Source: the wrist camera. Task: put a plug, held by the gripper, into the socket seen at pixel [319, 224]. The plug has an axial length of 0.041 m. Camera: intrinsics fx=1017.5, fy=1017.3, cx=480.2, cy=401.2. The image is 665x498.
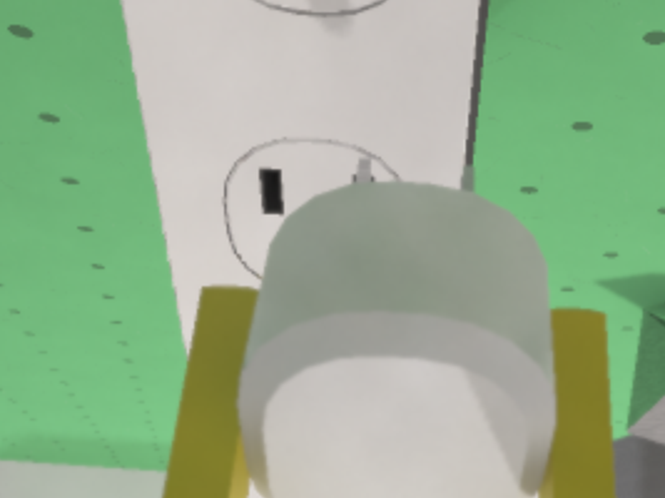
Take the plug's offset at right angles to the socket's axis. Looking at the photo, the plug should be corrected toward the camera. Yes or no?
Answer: No
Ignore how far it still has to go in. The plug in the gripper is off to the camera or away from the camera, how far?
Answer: To the camera, 11.9 mm.
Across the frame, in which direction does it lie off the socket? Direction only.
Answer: right
